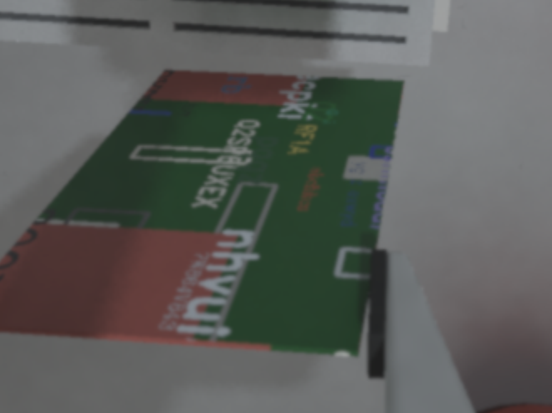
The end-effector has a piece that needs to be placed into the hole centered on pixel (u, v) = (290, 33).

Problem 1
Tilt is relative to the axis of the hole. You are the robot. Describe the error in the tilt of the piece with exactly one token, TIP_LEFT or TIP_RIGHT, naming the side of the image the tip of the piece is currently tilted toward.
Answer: TIP_RIGHT
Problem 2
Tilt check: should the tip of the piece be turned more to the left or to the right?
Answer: left
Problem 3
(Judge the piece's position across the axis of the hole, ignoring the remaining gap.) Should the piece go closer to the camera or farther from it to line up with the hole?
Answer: Closer
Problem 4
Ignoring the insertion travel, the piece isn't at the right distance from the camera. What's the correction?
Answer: Bring it closer to the camera.
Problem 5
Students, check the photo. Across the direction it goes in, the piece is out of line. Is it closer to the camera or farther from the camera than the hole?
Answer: Farther
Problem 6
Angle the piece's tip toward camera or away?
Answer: toward
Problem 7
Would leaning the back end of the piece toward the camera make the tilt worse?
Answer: Yes
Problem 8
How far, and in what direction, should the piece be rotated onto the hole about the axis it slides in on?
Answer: 3.0 degrees clockwise
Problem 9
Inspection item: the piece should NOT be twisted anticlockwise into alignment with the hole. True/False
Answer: True
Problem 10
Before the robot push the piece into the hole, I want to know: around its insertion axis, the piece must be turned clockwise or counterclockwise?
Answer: Clockwise
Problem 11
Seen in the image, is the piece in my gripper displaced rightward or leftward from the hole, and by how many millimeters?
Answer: Rightward, 1 mm
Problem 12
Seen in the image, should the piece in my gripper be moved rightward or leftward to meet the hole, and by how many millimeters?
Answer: Leftward, 1 mm
